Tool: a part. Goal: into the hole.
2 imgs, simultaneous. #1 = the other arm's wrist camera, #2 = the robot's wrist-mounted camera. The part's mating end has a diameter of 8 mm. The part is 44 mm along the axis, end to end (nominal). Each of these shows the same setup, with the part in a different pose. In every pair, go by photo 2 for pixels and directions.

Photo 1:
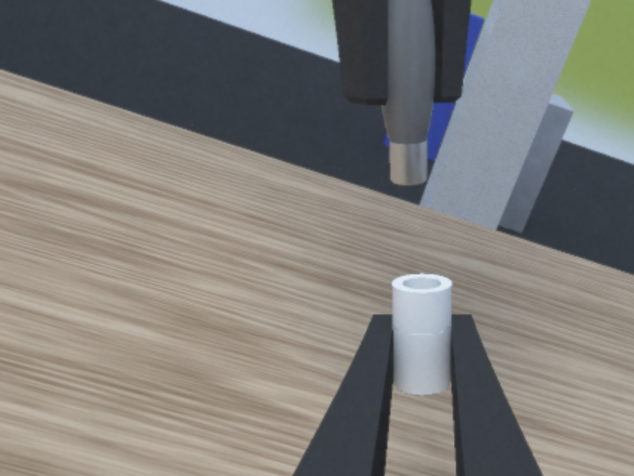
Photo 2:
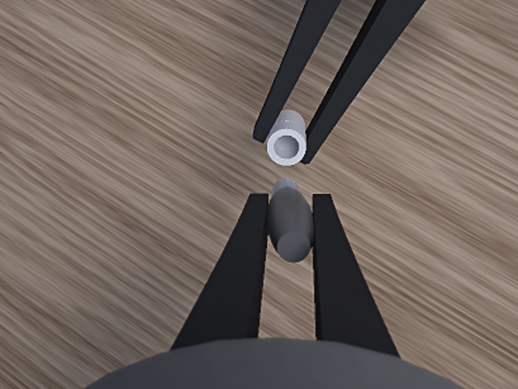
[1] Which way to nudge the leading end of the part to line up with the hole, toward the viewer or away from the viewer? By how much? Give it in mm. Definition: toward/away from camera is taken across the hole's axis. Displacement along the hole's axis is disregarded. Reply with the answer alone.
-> 6 mm toward
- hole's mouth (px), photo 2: [286, 147]
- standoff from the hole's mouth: 22 mm

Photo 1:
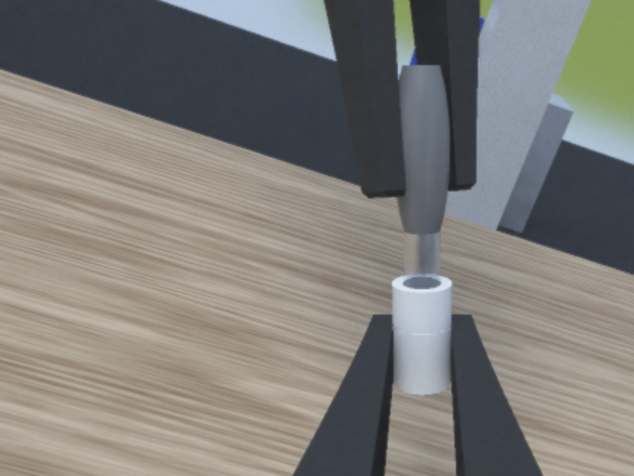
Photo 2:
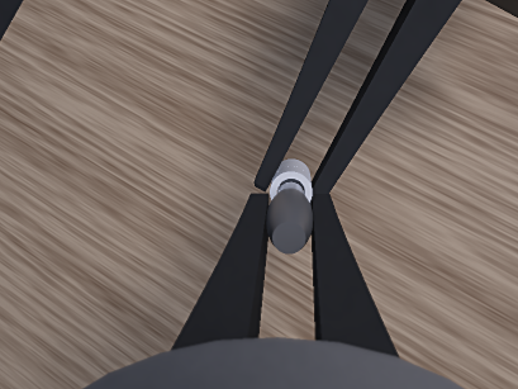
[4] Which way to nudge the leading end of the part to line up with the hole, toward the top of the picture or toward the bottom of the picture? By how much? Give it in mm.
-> 0 mm
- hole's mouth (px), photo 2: [291, 192]
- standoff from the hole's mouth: 3 mm

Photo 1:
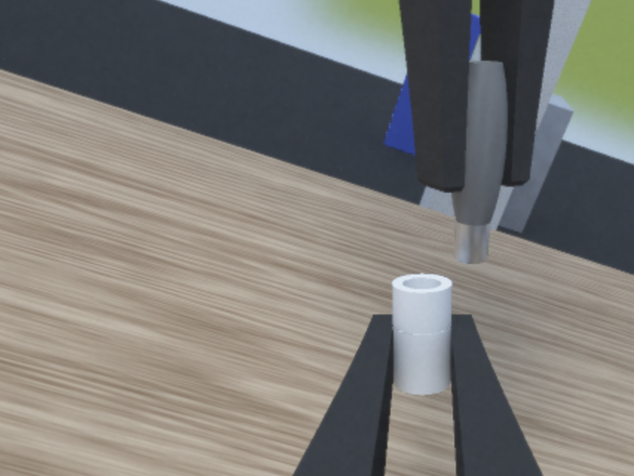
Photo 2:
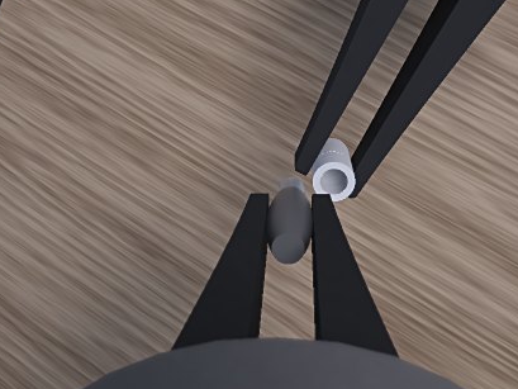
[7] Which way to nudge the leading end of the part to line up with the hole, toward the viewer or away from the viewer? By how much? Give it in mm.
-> 0 mm
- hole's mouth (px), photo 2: [333, 182]
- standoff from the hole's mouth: 4 mm

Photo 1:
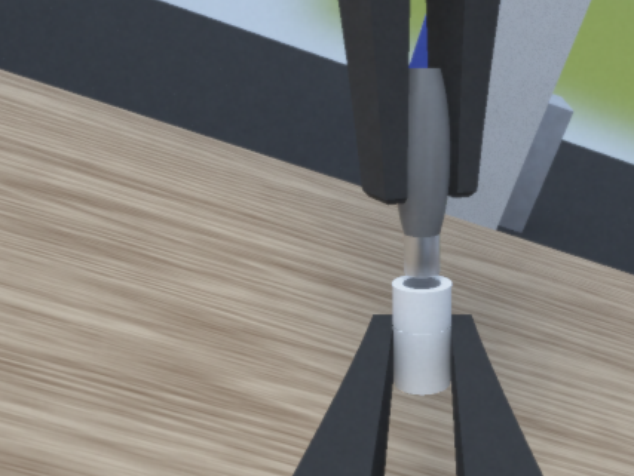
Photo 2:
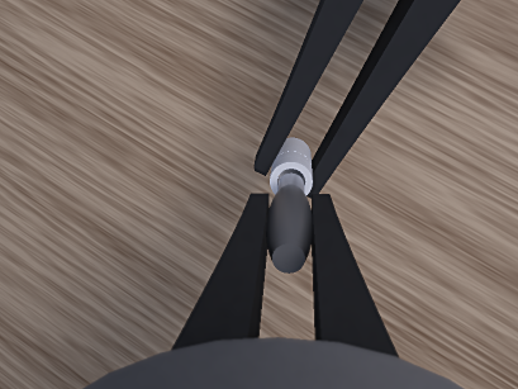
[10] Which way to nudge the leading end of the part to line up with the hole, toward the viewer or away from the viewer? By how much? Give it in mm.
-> 0 mm
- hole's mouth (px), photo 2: [291, 182]
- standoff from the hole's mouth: 2 mm

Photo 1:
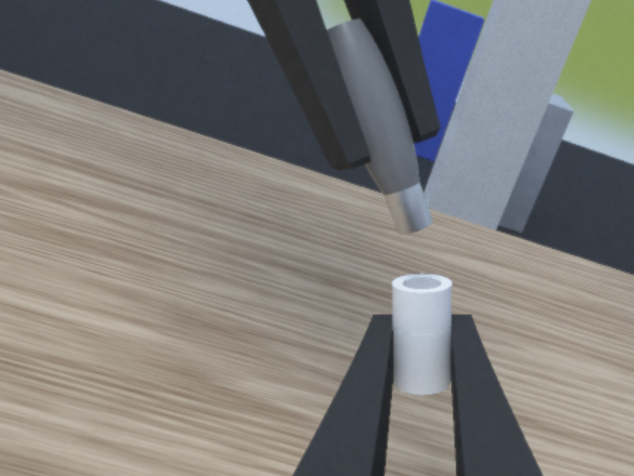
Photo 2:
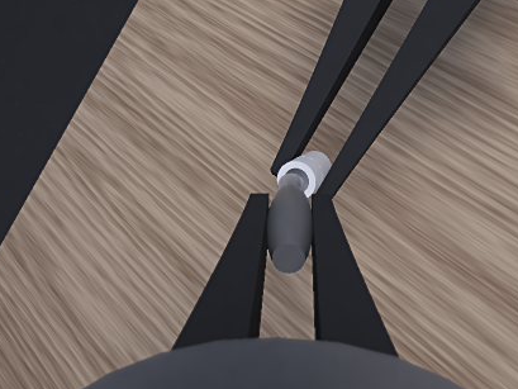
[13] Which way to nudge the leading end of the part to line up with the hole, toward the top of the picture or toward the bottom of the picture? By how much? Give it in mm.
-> 1 mm down
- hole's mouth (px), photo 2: [296, 181]
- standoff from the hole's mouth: 13 mm

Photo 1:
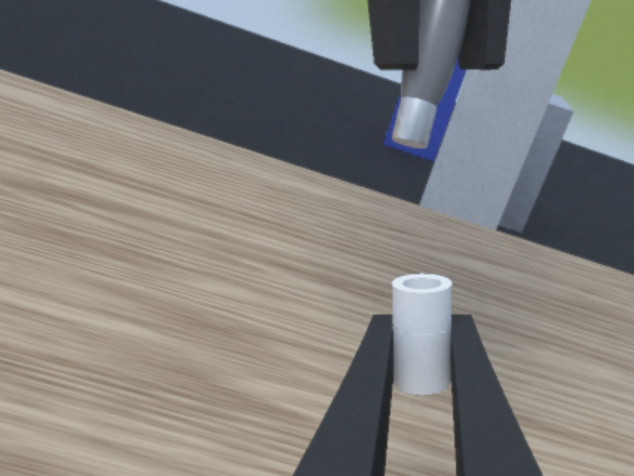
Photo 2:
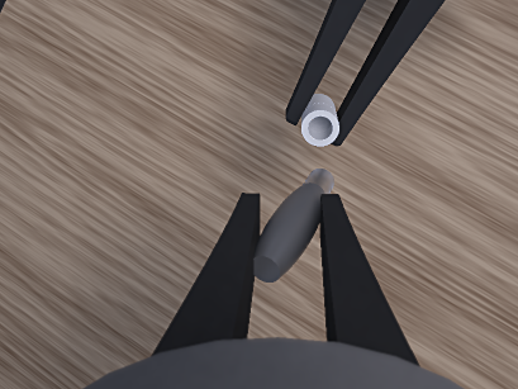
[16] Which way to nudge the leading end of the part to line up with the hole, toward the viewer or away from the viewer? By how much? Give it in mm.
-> 7 mm toward
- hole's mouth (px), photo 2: [320, 128]
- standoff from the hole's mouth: 30 mm
